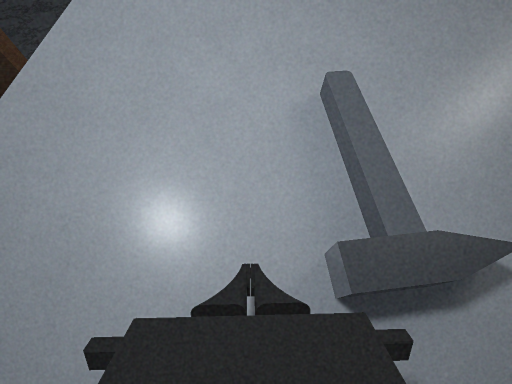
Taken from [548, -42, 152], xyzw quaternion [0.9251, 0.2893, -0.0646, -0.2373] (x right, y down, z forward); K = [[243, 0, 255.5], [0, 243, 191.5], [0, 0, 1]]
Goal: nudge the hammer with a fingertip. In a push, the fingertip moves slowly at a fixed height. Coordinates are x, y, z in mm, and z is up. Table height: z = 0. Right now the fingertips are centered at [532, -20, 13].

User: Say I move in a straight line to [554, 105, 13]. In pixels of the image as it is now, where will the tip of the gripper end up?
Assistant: [371, 142]

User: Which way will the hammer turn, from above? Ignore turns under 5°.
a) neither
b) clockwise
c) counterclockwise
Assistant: b
